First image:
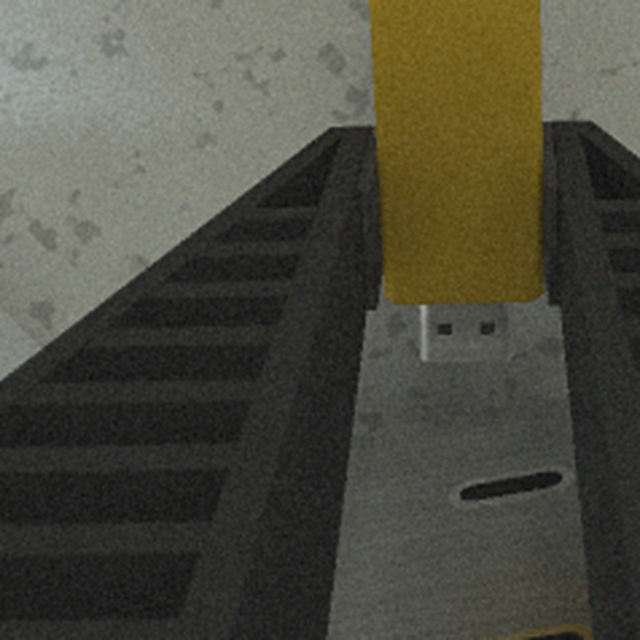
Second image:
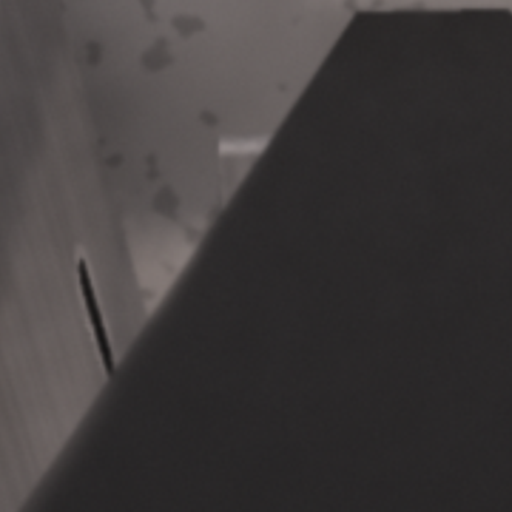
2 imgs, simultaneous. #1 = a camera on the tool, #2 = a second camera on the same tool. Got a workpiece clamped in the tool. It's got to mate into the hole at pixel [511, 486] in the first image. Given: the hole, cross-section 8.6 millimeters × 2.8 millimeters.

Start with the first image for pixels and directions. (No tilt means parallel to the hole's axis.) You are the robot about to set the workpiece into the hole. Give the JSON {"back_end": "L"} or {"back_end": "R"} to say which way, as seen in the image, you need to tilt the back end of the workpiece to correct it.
{"back_end": "L"}
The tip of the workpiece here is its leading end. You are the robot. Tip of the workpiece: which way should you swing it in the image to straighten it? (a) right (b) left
a
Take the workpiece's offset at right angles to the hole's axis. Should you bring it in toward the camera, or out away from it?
In toward the camera
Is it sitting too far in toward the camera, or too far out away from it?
Too far out away from it
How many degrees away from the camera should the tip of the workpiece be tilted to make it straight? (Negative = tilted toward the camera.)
-7°
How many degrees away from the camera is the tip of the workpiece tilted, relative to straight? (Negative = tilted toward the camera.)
7°
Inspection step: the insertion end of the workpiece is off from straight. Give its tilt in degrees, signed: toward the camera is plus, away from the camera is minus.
-7°
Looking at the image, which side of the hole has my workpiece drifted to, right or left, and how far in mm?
Left, 1.4 mm
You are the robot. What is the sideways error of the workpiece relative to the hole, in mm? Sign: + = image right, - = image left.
-1.4 mm
